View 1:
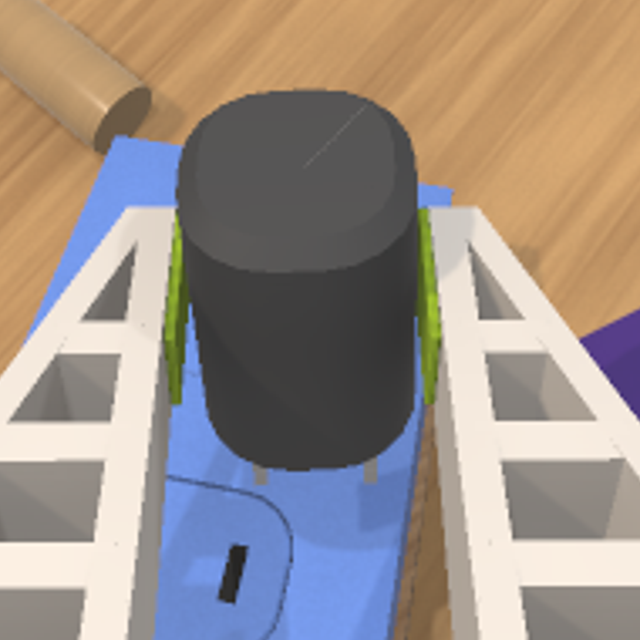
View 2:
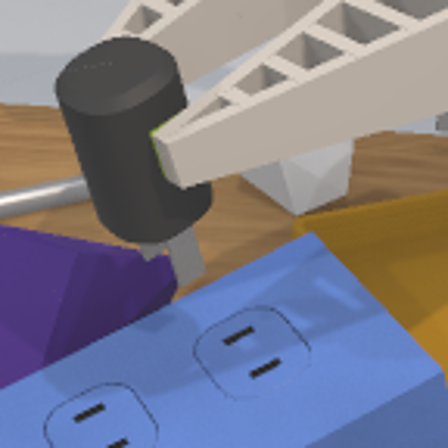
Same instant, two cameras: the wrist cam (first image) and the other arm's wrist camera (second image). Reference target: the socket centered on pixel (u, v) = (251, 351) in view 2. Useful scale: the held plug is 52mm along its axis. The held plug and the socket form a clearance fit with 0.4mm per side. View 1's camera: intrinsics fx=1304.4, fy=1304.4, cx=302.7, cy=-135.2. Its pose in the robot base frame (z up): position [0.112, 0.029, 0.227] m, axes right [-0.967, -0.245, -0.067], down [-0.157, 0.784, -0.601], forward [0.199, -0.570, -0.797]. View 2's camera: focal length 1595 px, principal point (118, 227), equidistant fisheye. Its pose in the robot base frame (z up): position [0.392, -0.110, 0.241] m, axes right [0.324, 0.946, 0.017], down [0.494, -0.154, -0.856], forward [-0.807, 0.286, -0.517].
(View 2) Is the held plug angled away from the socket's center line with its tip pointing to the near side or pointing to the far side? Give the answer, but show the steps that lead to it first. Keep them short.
Tip at (174, 266)
50 mm back along its center line: (115, 75)
If it were straight, that would be at (107, 73)
The difference has a component of 4.5 px to the near side
At about 2.71 px/mm, that's 4.5 / 2.71 = 1.7 mm
Its back end leans asin(1.7 / 50) = 2° that way, so its tip points to the far side
Final answer: far side
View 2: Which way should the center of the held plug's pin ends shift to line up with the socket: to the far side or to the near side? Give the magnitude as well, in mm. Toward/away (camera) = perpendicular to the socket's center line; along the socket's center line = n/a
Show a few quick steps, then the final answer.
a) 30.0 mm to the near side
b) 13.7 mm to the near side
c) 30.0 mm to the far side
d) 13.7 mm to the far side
View 2: tip at (174, 266), socket at (251, 351)
View 1: tip at (315, 460), socket at (183, 562)
Let g be the gap along the axis, d the offset away from view 2's camera, and s the offset to the right in view 2
s ≈ -9.7 mm
In view 2 it looks 22.1 mm out along the axis: 0.74 g + 0.67 d + 0.01 s = 22.1
In view 1 it looks 8.1 mm out along the axis: 0.46 g - 0.51 d - 0.72 s = 8.1
Solving: g = 17.6 mm, d = 13.7 mm
Final answer: b
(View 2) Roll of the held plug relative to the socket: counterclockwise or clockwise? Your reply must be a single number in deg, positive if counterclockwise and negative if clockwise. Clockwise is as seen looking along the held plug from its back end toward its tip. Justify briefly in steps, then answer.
Across its tip, its midline runs from (163, 274) to (186, 258)
Matched to the socket, that would run from (161, 272) to (187, 259)
So it's rolled about 12° counterclockwise
Final answer: 12
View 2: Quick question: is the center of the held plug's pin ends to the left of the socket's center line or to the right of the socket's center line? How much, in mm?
left, 9.7 mm
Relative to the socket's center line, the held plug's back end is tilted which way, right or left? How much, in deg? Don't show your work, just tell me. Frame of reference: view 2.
right, 1°
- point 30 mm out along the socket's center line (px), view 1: (169, 423)
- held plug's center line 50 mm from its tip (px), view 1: (296, 174)
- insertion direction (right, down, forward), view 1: [0.00, 0.82, 0.57]
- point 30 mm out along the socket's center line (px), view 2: (217, 245)
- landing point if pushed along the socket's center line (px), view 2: (195, 326)
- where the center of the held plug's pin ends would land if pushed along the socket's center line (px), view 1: (315, 538)
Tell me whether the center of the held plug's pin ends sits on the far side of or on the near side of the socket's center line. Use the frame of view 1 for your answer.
far side
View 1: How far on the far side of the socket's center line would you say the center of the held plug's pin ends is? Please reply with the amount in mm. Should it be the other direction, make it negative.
1.6
